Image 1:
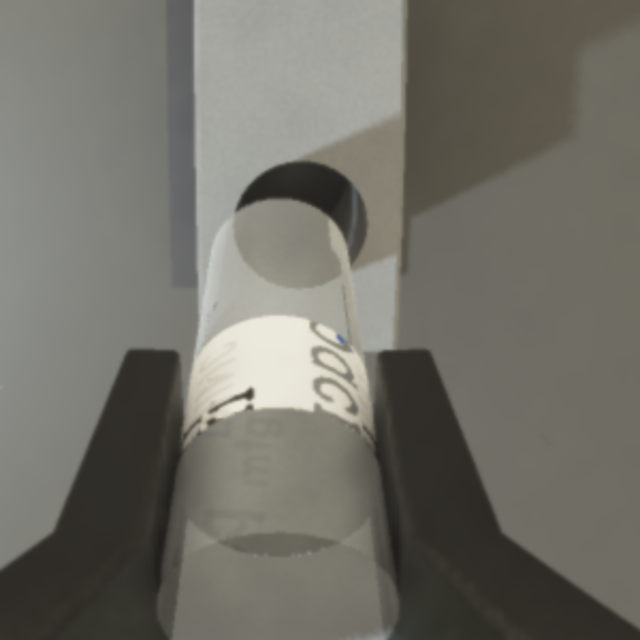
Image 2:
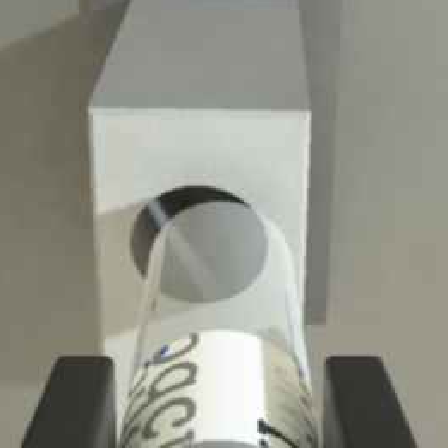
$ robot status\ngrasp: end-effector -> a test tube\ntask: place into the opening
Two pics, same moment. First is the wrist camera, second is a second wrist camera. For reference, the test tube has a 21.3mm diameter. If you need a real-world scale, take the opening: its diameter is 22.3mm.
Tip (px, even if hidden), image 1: (279, 258)
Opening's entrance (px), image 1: (300, 226)
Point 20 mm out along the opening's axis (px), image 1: (308, 267)
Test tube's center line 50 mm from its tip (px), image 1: (278, 462)
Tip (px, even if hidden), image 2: (220, 264)
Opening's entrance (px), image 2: (198, 245)
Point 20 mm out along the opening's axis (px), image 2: (190, 326)
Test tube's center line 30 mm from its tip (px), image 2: (219, 383)
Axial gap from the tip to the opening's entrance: 8.7 mm
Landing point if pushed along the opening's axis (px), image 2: (222, 232)
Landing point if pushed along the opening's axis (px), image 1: (277, 241)
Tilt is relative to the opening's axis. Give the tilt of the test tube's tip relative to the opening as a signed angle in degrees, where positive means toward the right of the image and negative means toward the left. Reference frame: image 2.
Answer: -2°
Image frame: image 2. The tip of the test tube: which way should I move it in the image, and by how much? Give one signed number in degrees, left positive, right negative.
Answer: -2°
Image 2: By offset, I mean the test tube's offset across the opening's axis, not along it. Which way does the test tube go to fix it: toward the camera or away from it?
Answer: Away from the camera, 2.9 mm.
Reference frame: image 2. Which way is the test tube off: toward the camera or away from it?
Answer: Toward the camera, 2.9 mm.
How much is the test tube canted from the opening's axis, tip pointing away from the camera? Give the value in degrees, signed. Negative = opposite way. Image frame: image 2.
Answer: 7
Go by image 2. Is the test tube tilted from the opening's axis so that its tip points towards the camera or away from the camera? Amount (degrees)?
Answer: Away, 7°
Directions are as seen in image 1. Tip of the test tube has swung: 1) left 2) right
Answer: 2
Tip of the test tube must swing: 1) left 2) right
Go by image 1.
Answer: 1
